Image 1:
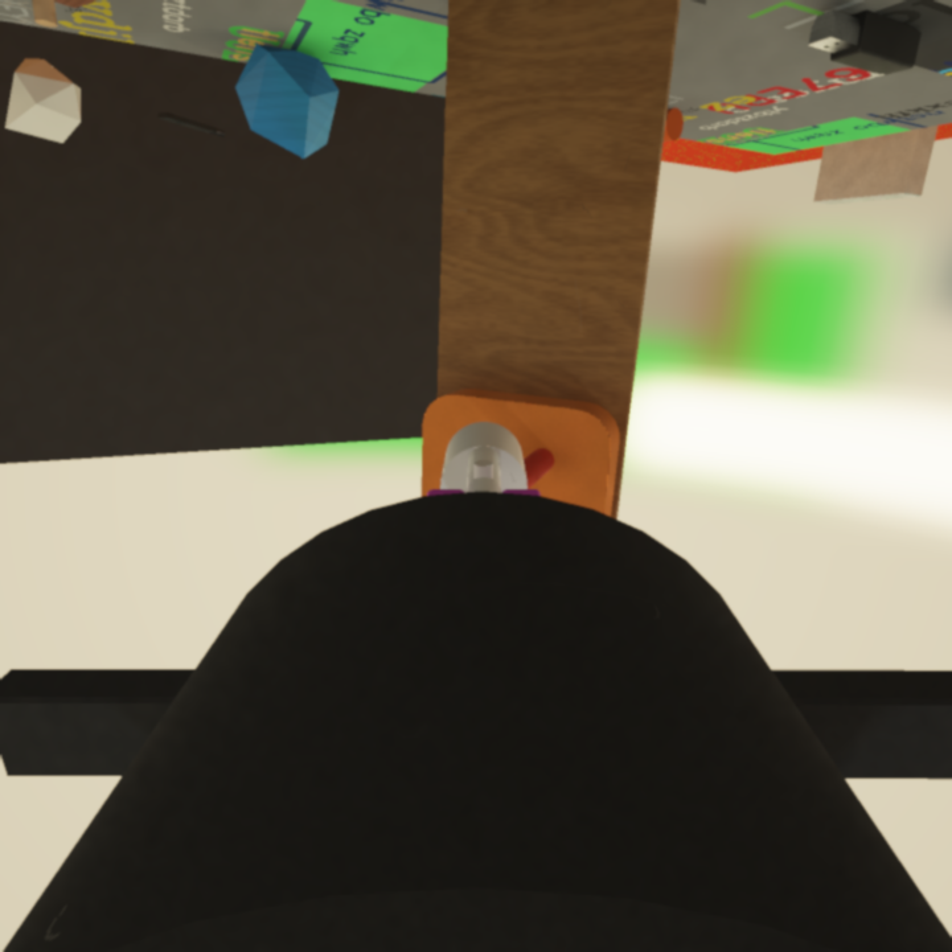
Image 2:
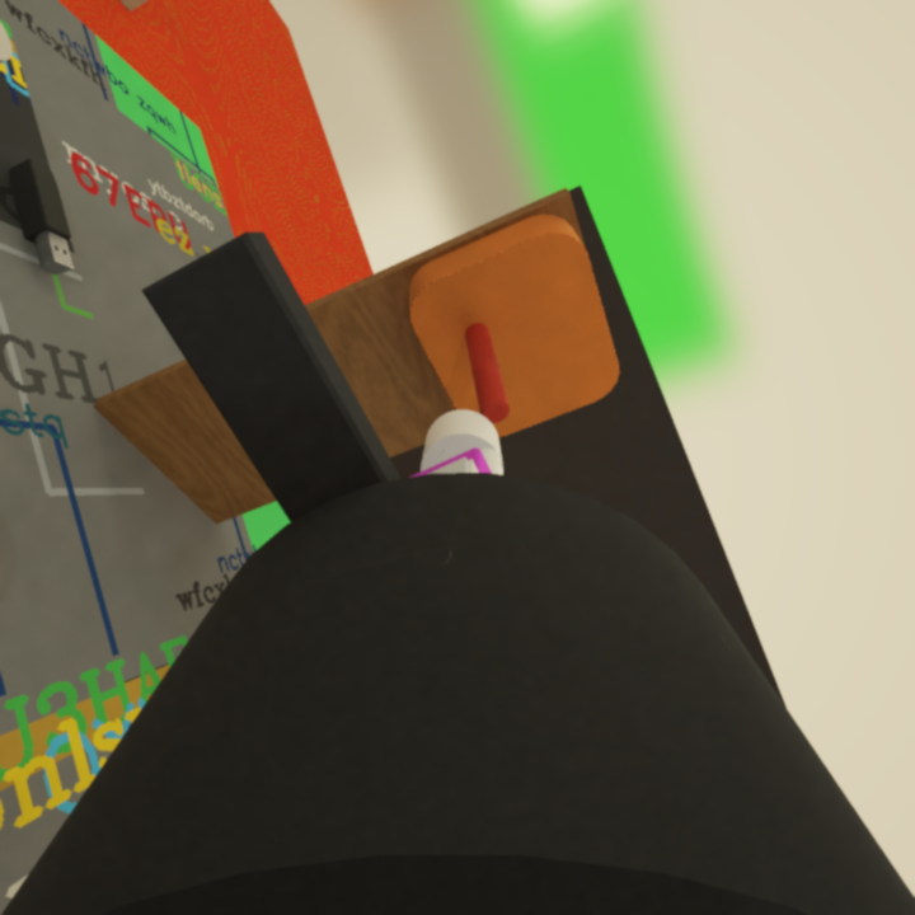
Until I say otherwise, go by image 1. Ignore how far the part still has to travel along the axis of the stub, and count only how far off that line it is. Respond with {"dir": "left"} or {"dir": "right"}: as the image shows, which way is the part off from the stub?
{"dir": "left"}

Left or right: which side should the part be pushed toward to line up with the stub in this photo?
right

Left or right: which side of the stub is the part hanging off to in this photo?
left

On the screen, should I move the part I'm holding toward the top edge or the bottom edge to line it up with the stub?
bottom

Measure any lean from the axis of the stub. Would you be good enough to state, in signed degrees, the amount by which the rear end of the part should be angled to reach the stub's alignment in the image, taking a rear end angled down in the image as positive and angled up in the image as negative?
-3.8°

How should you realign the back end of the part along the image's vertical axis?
Tilt it up

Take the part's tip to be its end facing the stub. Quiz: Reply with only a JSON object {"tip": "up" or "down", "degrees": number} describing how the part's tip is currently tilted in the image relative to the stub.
{"tip": "up", "degrees": 3.8}

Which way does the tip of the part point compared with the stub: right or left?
Left
